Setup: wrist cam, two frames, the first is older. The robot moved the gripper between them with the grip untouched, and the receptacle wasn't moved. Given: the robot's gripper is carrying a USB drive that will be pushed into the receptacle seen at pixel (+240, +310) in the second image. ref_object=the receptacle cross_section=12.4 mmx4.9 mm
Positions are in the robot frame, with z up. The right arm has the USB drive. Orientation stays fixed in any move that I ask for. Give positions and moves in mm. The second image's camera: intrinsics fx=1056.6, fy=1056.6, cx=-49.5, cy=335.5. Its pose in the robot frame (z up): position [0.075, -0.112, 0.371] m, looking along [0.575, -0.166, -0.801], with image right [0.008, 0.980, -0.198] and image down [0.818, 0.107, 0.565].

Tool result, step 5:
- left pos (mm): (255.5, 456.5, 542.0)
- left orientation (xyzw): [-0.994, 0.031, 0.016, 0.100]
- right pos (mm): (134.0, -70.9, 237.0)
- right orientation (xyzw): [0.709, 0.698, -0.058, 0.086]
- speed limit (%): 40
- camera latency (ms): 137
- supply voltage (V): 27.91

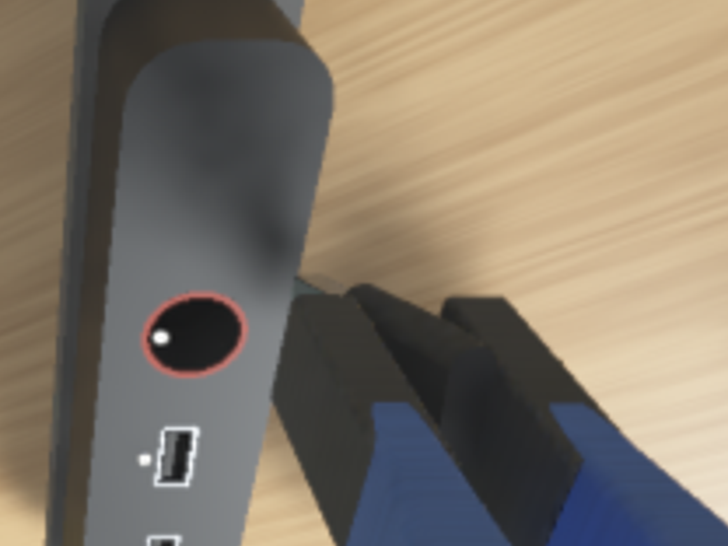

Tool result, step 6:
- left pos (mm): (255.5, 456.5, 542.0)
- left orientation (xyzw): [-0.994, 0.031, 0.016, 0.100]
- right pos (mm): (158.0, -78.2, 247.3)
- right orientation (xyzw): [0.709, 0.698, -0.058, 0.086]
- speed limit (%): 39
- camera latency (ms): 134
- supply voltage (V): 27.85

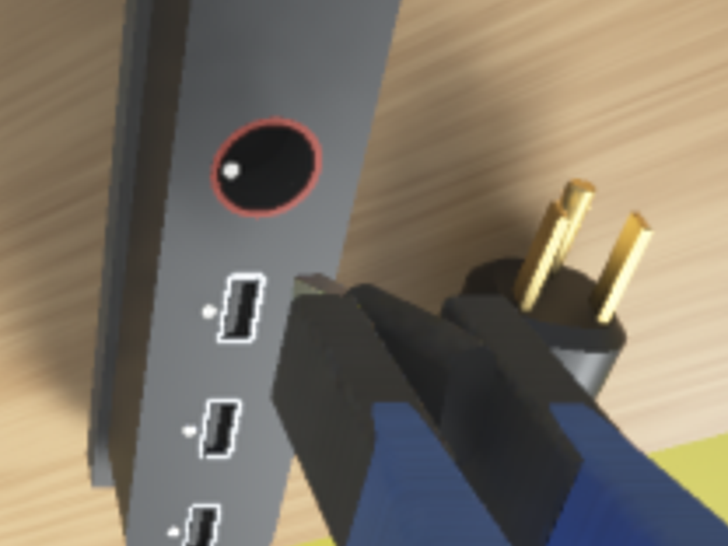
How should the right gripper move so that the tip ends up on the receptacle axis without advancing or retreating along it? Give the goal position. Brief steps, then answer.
Now at (158.0, -78.2, 247.3)
Move by (7.7, -5.1, 1.0)
x: 158.0 + 7.7 = 165.7
y: -78.2 - 5.1 = -83.3
z: 247.3 + 1.0 = 248.3
=> (165.7, -83.3, 248.3)
